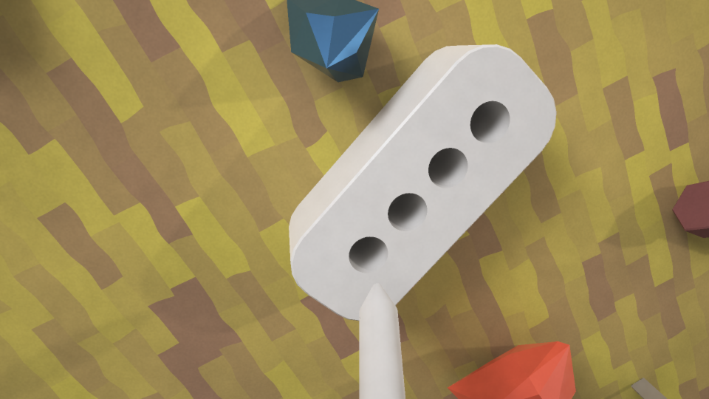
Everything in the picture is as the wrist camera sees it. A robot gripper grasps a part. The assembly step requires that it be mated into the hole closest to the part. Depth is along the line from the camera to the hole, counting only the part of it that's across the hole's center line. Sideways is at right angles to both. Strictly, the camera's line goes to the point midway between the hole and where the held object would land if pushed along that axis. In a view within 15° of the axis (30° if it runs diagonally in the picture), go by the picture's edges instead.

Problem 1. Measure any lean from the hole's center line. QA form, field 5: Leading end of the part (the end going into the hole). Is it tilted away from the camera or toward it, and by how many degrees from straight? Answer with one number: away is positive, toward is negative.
-13°
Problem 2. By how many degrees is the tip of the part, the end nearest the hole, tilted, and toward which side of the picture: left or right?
15° to the right
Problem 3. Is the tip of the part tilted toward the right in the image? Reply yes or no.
yes
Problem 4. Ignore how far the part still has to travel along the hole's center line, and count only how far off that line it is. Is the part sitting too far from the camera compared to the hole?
Yes
